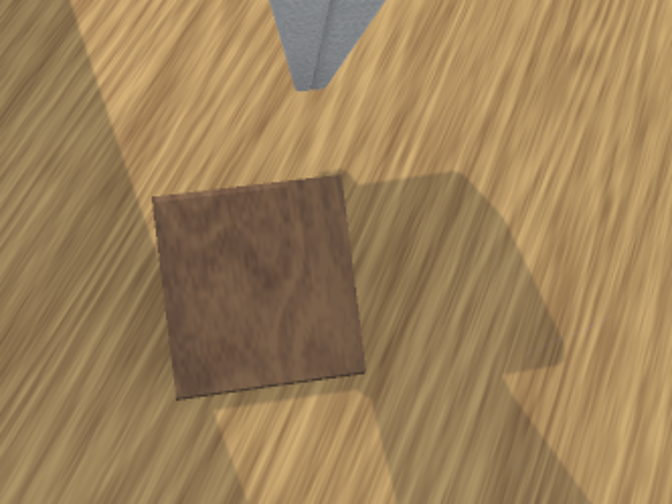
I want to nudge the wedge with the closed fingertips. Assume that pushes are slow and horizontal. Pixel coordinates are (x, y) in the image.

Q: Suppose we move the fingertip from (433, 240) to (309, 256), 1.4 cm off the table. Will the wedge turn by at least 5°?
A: No.
